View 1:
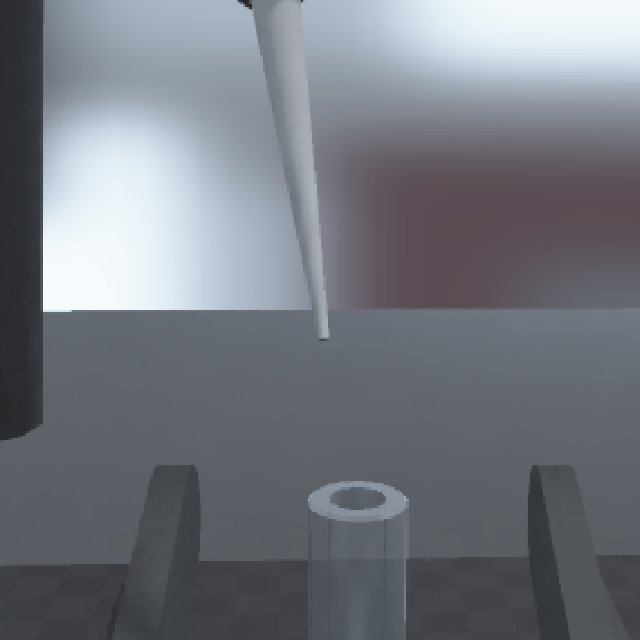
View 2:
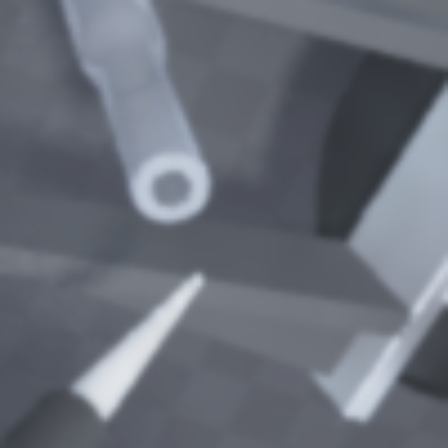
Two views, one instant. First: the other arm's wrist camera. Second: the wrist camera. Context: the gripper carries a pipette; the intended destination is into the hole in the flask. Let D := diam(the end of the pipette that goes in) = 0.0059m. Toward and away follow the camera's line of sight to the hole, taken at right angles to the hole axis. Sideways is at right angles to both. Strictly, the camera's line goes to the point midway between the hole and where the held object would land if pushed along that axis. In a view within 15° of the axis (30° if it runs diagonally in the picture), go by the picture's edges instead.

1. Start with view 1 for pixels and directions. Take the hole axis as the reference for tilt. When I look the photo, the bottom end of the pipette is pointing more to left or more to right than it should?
right

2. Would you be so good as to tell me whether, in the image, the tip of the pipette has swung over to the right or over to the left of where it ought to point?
It has swung 8° over to the right.

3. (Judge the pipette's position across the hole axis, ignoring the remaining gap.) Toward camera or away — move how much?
2.5 mm away from the camera.

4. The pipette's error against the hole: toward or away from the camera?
Toward

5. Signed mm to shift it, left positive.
-3.8 mm

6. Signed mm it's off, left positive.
3.8 mm

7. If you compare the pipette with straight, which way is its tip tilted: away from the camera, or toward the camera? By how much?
Toward the camera, 30 degrees

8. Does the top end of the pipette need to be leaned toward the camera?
Yes
